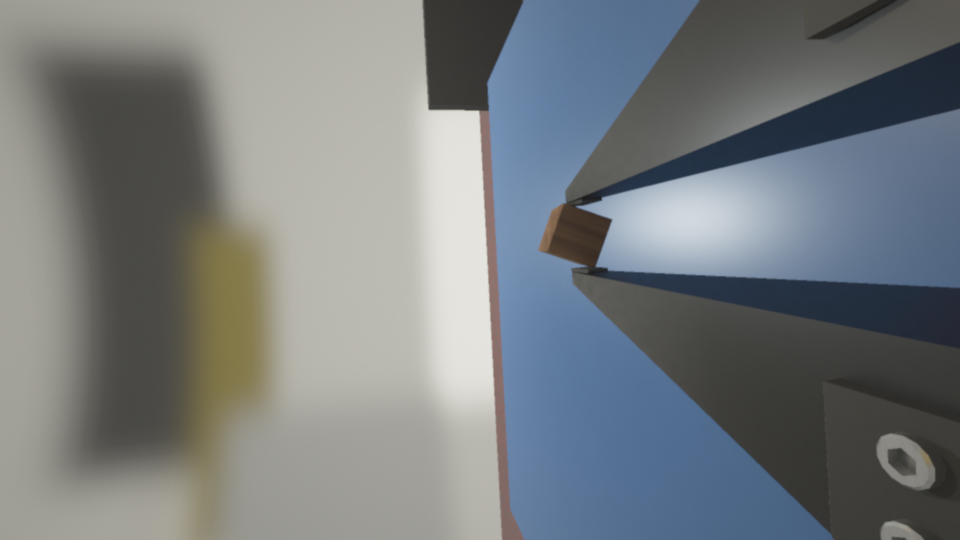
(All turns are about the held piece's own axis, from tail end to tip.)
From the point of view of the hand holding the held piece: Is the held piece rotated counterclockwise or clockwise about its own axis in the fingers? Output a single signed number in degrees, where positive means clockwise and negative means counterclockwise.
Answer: +24.2
